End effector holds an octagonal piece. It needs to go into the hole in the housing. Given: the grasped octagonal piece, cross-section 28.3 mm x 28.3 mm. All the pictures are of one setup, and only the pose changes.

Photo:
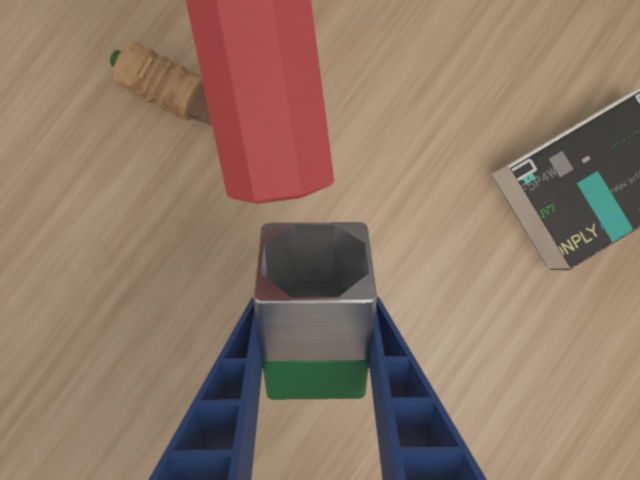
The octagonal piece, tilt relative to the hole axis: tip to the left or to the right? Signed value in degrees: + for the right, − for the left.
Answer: 7
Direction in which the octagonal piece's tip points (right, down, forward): [0.13, 0.92, 0.36]

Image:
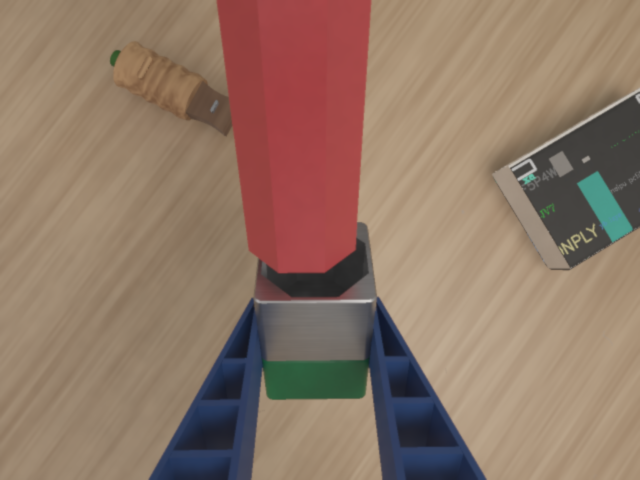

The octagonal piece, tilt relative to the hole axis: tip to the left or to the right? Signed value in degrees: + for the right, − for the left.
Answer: 0
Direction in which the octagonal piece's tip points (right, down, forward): [0.00, 0.75, 0.67]

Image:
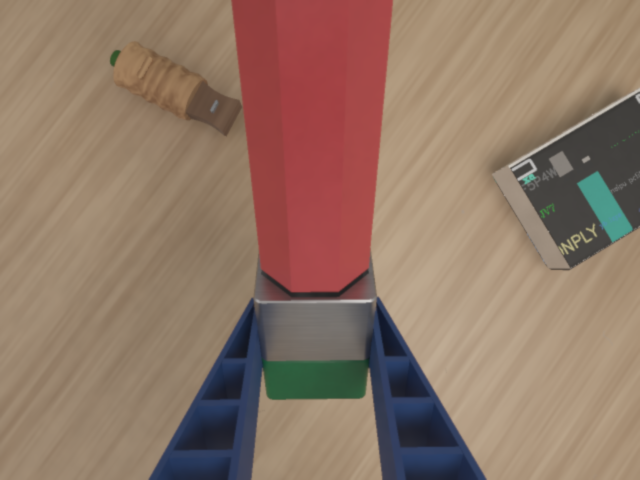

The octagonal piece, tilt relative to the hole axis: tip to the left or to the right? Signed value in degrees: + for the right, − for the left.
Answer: 0
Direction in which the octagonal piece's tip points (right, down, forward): [0.00, 0.75, 0.67]

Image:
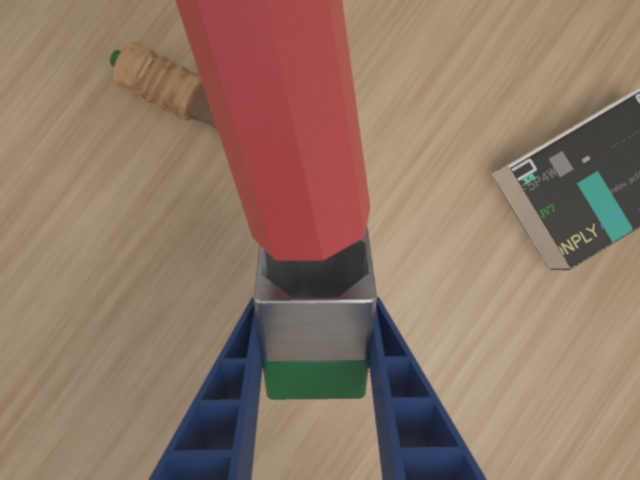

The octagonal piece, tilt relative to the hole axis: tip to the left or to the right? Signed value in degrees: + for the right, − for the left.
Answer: 10
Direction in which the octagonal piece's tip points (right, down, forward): [0.17, 0.78, 0.60]

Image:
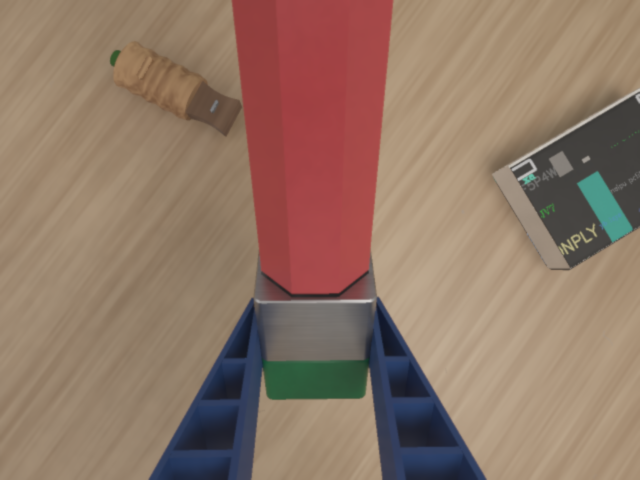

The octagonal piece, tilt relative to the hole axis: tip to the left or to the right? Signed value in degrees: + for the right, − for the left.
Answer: 0
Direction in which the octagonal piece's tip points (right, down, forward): [0.00, 0.75, 0.67]

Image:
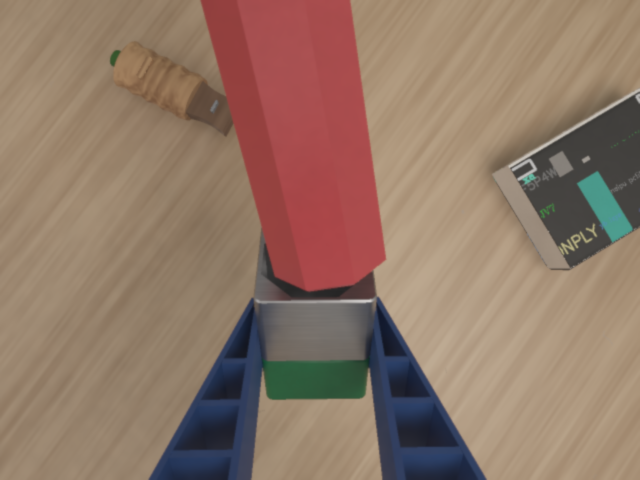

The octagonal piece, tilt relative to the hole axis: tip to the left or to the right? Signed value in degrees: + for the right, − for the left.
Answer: 11
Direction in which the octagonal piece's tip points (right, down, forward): [0.18, 0.86, 0.48]

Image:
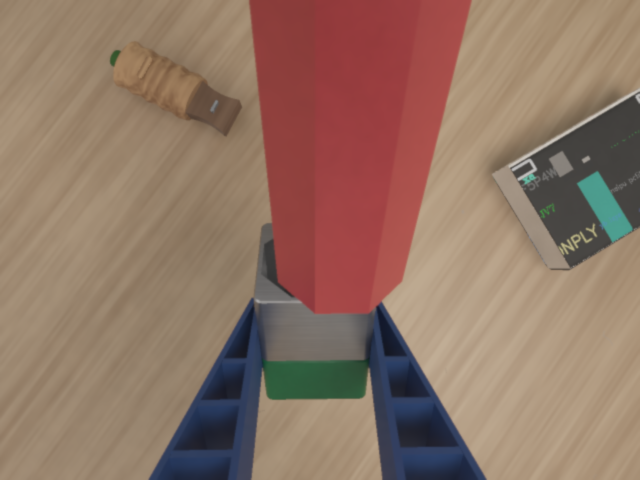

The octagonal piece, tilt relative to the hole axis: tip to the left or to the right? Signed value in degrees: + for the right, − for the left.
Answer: -1
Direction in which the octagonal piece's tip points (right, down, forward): [-0.01, 0.62, 0.79]
